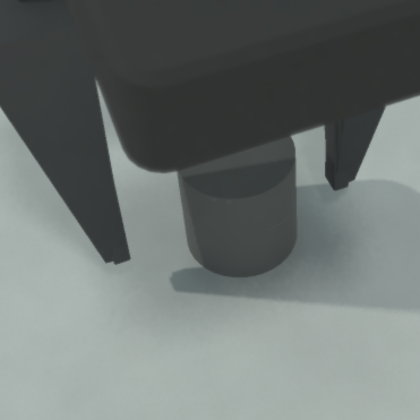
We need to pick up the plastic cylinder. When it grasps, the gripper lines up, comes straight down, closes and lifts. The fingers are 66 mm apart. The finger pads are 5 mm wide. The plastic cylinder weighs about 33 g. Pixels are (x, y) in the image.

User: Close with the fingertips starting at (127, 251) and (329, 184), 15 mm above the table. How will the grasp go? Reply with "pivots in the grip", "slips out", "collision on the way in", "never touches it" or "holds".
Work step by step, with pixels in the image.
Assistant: Way in: clear.
The fingers overlap it by 22 mm from their tips.
Width at the pads: 34 mm
Once gripped, the pads press on it about 5° from head-on.
Weight: about 33 g
Center of mass: (238, 195), 4 mm horizontally from the middle of where it's gripped
The pads can hold that.
Answer: holds
